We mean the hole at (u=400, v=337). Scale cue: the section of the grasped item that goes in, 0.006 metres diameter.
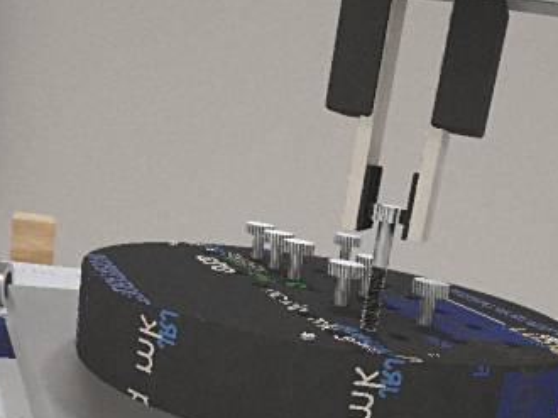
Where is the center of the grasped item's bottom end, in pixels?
(368, 329)

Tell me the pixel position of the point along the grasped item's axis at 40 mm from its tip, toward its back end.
(388, 215)

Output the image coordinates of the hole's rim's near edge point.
(400, 339)

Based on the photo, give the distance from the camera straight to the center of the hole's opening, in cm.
28.4 cm

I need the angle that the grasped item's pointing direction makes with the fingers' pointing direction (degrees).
1 degree

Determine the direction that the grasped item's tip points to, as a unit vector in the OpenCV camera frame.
[-0.16, 0.95, 0.28]

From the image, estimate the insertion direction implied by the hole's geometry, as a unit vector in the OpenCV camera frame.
[-0.17, 0.94, 0.29]

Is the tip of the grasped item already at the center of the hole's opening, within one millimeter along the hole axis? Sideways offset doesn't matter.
Yes

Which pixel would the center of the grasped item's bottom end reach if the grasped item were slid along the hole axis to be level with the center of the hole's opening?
(367, 329)

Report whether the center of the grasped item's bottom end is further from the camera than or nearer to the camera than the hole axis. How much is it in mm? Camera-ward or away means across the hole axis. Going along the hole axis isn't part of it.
Hard to tell from this view: somewhere between 4.0 mm nearer and 8.0 mm further. I'd look again from closer, or from another side.

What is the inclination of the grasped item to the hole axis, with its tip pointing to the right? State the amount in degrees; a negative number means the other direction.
0

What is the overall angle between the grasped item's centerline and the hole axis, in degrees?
1 degree
